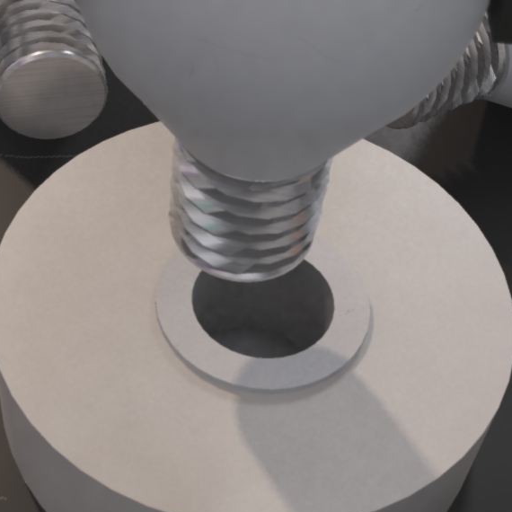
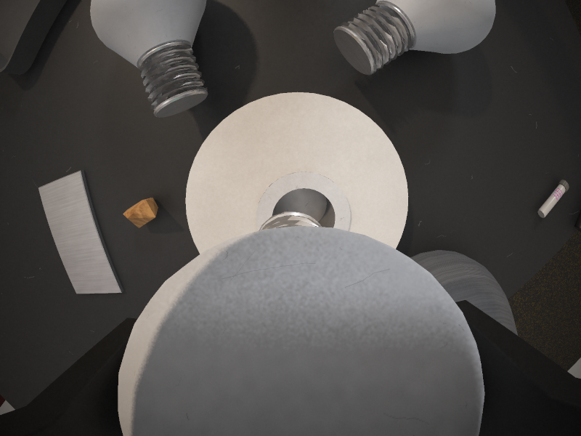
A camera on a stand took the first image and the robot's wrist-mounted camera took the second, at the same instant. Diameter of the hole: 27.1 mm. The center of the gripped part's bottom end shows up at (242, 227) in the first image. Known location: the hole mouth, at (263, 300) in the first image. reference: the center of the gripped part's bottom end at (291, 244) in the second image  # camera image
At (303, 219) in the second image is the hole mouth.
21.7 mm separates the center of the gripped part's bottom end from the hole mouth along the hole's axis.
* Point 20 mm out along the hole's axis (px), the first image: (274, 229)
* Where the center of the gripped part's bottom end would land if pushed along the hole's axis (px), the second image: (290, 224)
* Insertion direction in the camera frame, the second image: [-0.01, -0.31, 0.95]

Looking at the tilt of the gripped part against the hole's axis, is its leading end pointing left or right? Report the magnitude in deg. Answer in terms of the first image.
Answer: 1 degree left
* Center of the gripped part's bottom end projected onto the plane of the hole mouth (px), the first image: (232, 304)
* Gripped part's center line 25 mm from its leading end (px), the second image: (294, 284)
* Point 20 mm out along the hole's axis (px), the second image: (307, 237)

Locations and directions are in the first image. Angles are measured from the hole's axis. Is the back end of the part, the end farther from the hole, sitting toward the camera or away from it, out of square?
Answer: Toward the camera
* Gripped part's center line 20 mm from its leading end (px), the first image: (253, 146)

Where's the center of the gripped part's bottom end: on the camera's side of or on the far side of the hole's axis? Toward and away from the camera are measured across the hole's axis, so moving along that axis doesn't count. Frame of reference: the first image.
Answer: Camera's side

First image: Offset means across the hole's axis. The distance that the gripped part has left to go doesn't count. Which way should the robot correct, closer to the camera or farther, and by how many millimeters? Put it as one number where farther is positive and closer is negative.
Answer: +2 mm

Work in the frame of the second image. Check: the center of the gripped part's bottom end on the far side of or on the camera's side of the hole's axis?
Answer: Far side
